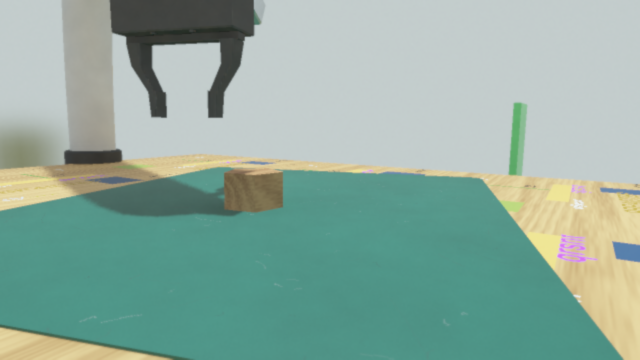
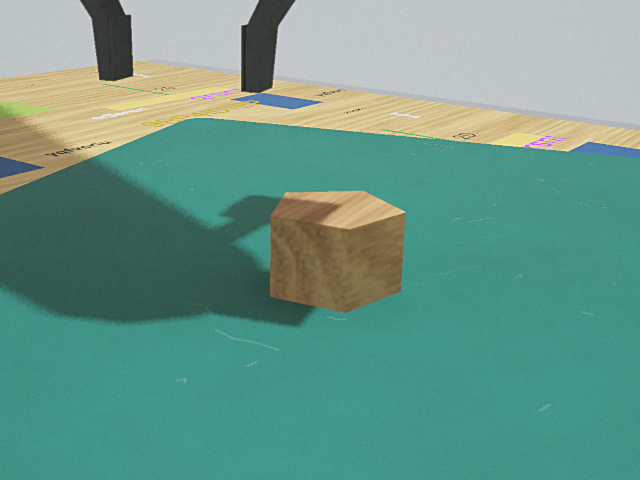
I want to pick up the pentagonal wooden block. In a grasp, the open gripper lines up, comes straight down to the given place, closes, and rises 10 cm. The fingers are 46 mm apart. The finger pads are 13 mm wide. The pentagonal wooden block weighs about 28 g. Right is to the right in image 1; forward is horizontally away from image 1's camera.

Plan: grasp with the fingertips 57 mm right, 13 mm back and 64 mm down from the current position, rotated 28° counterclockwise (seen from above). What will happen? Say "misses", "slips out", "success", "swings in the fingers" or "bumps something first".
slips out
